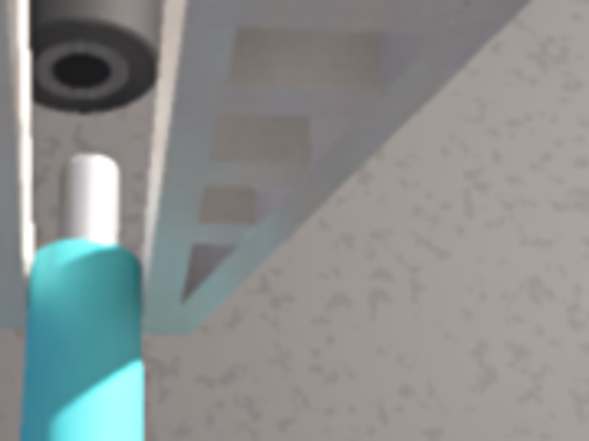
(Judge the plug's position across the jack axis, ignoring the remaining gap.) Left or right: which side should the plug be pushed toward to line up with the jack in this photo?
left
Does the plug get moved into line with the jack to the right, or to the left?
left
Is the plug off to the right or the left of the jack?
It's off to the right.
